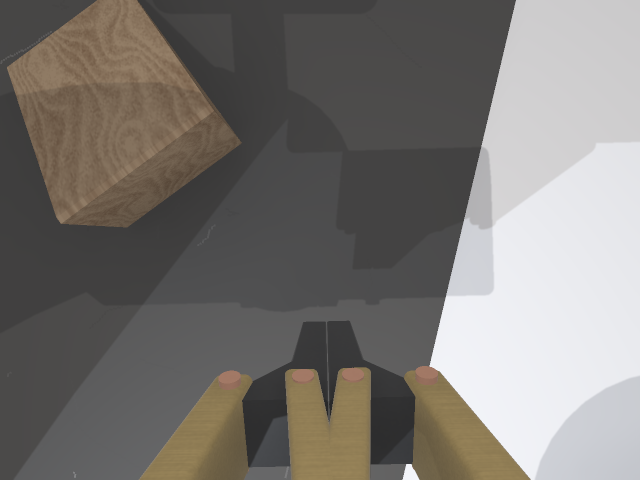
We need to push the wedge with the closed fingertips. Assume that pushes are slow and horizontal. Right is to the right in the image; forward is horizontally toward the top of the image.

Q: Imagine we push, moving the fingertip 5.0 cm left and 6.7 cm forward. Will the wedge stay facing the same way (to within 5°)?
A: No

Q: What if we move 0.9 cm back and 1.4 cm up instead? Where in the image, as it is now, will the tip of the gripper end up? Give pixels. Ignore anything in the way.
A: (327, 397)

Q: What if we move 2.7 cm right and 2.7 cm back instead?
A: (425, 445)
